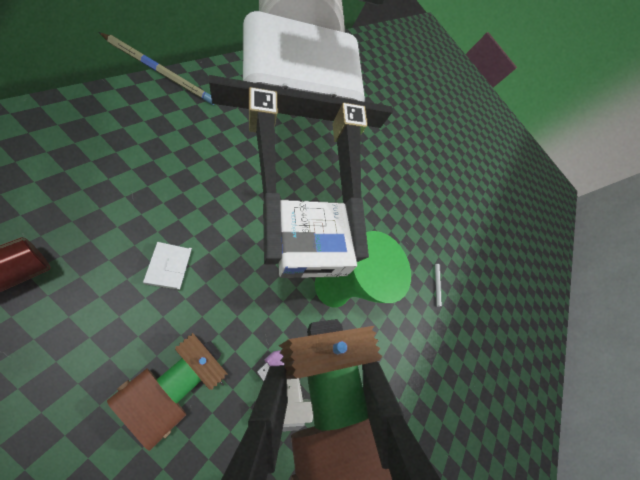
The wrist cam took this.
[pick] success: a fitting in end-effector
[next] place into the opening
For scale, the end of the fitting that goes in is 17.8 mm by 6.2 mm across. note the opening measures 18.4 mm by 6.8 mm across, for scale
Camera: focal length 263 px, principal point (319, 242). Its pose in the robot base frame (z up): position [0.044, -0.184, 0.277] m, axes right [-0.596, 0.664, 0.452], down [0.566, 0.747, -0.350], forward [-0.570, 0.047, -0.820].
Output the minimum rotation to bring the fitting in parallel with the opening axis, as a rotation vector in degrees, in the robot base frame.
[-1, 1, -3]

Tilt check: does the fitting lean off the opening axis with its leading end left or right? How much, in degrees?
3 degrees left

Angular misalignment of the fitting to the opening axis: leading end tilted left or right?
Left

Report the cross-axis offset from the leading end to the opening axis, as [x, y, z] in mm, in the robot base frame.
[-2.0, 2.3, -3.3]

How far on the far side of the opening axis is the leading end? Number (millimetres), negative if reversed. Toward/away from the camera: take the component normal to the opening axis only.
-4.3

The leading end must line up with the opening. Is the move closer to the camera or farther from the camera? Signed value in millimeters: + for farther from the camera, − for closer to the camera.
4.3

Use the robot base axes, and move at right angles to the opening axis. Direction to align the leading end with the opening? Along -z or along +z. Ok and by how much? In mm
3.3 mm -z

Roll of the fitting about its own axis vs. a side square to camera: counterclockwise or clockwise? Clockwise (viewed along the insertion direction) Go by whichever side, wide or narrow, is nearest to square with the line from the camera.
Clockwise

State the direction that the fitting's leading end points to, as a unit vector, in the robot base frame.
[-0.63, -0.77, -0.11]

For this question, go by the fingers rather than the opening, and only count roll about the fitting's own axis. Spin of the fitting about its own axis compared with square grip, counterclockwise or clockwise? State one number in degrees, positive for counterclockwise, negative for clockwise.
-20

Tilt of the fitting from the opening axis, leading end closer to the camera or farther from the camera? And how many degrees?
1 degree closer

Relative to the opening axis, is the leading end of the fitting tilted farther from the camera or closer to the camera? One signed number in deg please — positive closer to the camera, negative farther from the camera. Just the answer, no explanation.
1

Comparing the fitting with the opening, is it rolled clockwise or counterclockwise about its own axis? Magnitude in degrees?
4 degrees clockwise
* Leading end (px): (323, 321)
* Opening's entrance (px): (318, 271)
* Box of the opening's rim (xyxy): [302, 268, 335, 273]
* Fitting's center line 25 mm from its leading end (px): (332, 372)
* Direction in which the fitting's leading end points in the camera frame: [-0.18, -0.89, 0.41]
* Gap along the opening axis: 29.9 mm
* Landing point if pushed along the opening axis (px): (316, 269)
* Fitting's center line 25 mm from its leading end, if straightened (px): (329, 373)
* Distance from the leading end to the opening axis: 4.5 mm
